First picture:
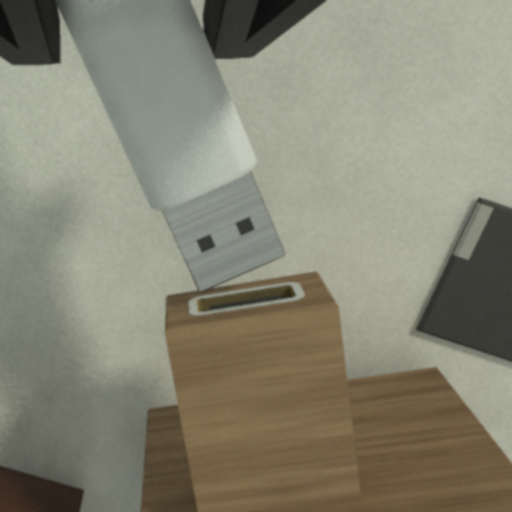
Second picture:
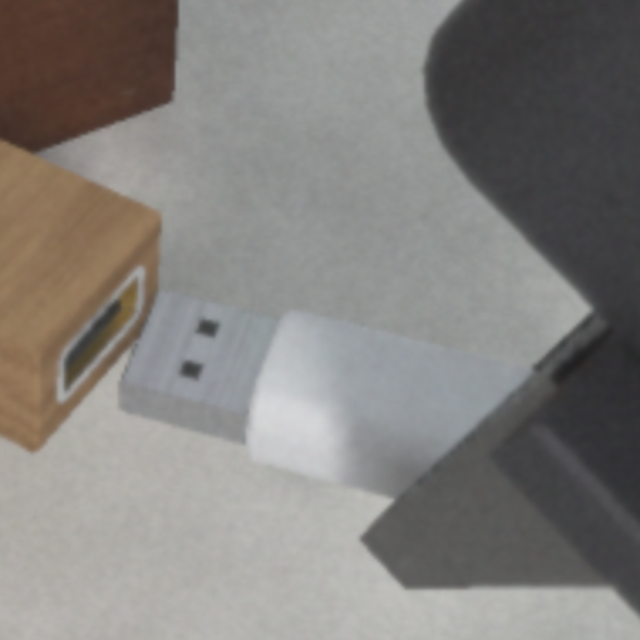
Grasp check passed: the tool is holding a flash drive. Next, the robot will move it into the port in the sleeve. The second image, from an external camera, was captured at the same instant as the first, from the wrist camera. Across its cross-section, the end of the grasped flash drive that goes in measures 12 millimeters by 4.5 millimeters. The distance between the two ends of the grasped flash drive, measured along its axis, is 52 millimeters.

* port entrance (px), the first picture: [245, 298]
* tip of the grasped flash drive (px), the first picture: [240, 270]
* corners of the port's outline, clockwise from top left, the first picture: [196, 299], [291, 284], [297, 297], [197, 313]
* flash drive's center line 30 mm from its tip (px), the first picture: [144, 50]
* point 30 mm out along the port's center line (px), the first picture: [209, 65]
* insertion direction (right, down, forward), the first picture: [0.18, 0.94, 0.29]
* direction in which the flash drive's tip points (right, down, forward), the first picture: [0.42, 0.87, 0.25]
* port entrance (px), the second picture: [101, 333]
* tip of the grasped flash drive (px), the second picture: [138, 349]
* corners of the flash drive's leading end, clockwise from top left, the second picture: [158, 286], [157, 318], [118, 412], [119, 380]
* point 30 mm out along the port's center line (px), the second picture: [392, 474]
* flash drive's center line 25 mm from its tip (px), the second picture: [408, 419]
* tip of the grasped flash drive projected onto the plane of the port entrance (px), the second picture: [101, 331]
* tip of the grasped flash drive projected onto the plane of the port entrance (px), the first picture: [245, 299]
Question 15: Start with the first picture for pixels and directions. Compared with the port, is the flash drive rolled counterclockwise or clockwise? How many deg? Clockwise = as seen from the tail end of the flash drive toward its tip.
counterclockwise, 3 degrees
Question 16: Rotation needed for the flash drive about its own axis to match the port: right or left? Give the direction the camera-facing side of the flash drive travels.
left
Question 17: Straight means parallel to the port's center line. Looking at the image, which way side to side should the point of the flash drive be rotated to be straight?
Left
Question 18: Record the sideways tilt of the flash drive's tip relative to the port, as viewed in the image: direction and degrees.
Right, 14°
